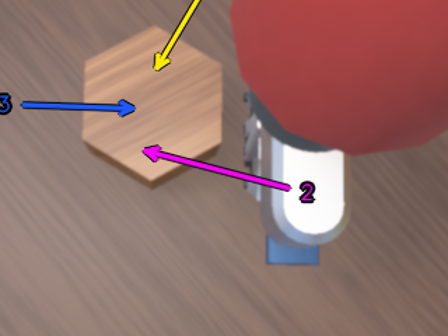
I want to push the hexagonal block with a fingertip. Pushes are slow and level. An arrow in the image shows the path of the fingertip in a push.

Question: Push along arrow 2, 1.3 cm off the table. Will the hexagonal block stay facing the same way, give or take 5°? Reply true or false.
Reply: false
